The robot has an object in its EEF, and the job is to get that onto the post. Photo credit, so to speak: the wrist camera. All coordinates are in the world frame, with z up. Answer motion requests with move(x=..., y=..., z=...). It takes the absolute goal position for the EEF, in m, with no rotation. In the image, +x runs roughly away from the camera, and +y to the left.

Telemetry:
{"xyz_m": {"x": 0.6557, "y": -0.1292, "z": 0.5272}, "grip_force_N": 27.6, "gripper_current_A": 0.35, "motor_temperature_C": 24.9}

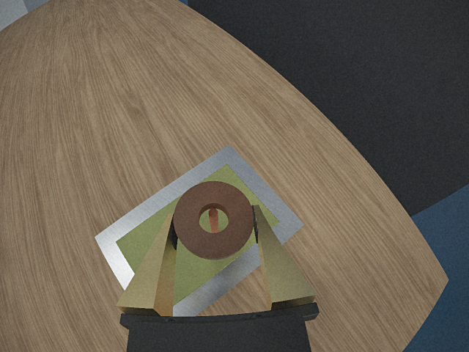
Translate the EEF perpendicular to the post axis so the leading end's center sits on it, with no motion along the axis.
move(x=0.6627, y=-0.1296, z=0.5272)
